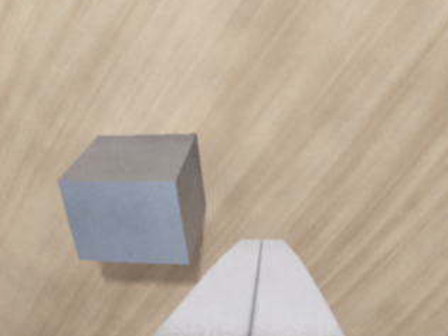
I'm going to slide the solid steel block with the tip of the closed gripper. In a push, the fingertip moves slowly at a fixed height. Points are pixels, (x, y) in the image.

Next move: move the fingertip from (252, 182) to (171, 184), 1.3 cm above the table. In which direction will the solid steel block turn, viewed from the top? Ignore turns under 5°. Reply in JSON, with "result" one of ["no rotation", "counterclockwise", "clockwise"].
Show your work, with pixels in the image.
In the image, it goes mostly left.
The center of mass is at (138, 195). Projected to the push's height, it's at (144, 184).
The push's line passes through the center of mass.
Pushing left, through the center of mass, slides it with almost no turn.
Answer: {"result": "no rotation"}
